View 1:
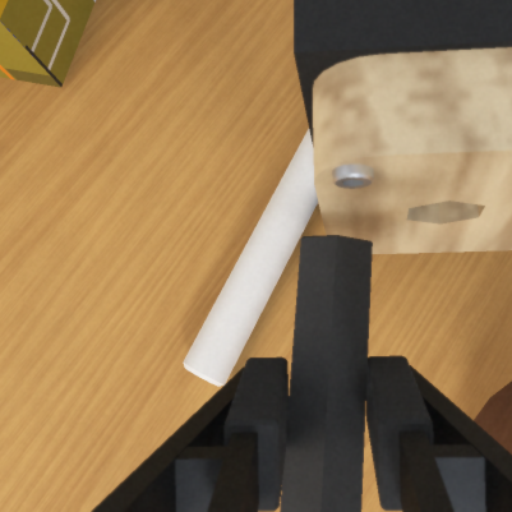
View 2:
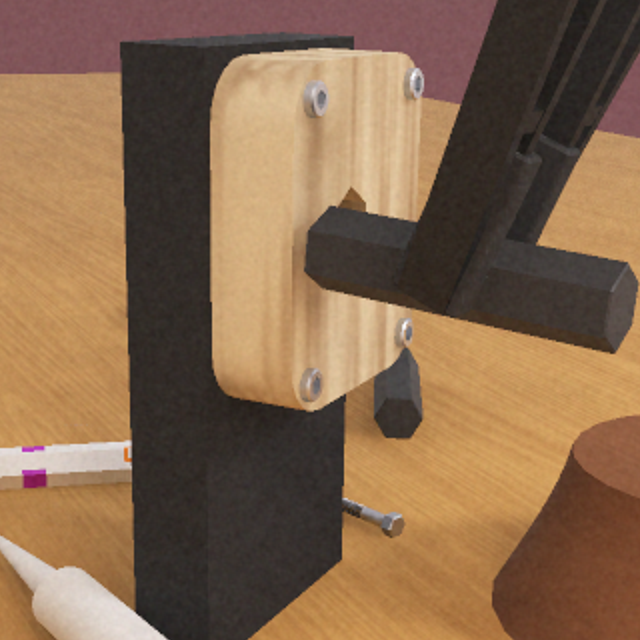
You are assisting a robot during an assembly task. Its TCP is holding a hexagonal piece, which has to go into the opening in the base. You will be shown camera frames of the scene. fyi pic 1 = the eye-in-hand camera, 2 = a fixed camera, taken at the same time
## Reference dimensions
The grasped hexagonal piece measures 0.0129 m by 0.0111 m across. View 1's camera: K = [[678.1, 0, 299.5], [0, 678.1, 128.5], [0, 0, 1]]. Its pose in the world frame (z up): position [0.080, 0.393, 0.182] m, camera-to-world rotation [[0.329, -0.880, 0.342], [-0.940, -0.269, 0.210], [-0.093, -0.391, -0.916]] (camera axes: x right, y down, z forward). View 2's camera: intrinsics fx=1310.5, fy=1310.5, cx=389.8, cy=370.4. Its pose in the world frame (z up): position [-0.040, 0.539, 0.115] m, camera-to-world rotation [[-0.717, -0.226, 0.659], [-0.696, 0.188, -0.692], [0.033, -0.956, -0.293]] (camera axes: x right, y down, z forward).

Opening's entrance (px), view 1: [444, 213]
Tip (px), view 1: [336, 242]
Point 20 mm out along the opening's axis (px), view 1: [457, 342]
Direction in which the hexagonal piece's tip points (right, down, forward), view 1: [0.08, -0.94, 0.34]
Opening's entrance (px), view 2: [349, 227]
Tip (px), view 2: [324, 247]
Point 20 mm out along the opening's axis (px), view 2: [463, 241]
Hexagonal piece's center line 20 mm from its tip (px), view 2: [441, 271]
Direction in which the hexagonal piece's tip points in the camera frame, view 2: [-0.87, -0.22, 0.45]
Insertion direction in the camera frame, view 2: [-0.91, -0.15, 0.39]
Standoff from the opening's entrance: 4 mm
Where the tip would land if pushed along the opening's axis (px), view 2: [299, 243]
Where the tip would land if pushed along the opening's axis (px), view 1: [335, 216]
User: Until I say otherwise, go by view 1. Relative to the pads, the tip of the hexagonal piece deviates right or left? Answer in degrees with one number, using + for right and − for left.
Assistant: 5
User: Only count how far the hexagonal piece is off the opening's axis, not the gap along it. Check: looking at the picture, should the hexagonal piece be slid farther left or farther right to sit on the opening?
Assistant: Farther right
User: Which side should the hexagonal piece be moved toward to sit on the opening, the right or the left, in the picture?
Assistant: right
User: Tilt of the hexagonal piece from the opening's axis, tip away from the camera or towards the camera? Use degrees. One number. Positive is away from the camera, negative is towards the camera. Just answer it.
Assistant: -3
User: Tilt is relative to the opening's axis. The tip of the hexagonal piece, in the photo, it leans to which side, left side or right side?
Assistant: right
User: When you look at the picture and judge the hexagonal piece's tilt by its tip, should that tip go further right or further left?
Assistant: The tip should go further left.
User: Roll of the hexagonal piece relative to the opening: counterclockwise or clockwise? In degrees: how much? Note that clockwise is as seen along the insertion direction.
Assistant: 3 degrees clockwise
